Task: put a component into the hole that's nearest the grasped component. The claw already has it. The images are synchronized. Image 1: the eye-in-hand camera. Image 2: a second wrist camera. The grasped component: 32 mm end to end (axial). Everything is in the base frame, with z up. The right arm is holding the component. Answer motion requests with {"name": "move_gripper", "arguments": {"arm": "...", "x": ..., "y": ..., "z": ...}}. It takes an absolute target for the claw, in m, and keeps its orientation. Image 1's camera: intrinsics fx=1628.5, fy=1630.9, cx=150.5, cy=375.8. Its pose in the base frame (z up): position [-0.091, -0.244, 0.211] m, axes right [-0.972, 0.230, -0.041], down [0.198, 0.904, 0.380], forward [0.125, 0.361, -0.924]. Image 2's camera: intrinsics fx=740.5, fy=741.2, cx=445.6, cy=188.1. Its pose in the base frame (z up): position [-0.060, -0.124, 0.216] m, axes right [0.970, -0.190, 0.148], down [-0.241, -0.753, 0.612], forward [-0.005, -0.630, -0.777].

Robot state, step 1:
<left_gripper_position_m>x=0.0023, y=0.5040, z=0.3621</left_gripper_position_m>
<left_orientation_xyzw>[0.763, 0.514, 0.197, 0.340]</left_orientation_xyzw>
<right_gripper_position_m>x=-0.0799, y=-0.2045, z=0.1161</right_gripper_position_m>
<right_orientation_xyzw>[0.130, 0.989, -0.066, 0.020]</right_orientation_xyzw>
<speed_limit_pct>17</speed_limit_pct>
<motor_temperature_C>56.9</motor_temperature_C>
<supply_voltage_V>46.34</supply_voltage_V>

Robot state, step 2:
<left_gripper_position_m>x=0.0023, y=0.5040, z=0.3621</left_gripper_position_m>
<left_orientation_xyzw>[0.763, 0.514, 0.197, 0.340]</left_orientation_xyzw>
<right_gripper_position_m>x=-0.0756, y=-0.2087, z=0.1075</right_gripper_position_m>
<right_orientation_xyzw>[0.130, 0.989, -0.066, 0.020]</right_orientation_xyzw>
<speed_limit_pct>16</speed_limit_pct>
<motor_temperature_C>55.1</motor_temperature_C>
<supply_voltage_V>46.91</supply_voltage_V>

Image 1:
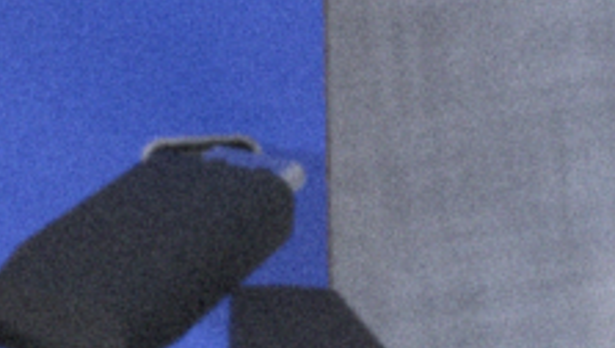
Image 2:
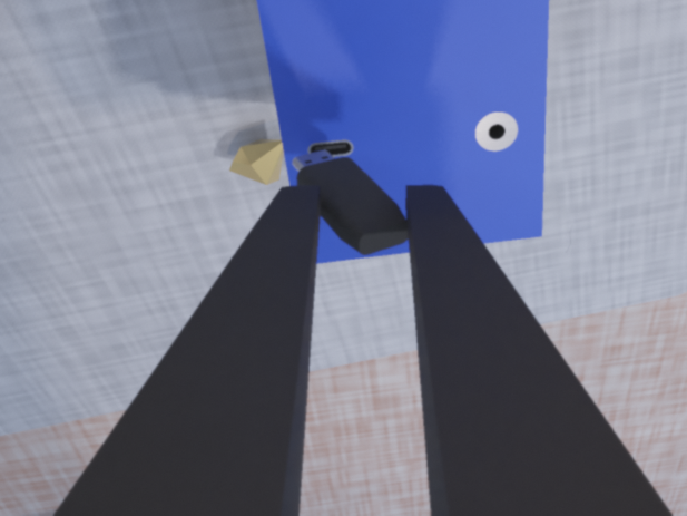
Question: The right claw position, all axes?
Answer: x=-0.0756, y=-0.2087, z=0.1075

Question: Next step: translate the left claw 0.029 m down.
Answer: {"name": "move_gripper", "arguments": {"arm": "left", "x": 0.0023, "y": 0.5040, "z": 0.3331}}

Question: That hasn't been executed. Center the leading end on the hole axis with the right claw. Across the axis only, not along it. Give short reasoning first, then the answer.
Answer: Now at x=-0.0756, y=-0.2087, z=0.1075
Move by x=0.0043, y=-0.0006, z=0.0000
x: -0.0756 + 0.0043 = -0.0713
y: -0.2087 - 0.0006 = -0.2093
z: 0.1075 + 0.0000 = 0.1075
Final answer: {"name": "move_gripper", "arguments": {"arm": "right", "x": -0.0713, "y": -0.2093, "z": 0.1075}}

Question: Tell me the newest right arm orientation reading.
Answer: [0.130, 0.989, -0.066, 0.020]
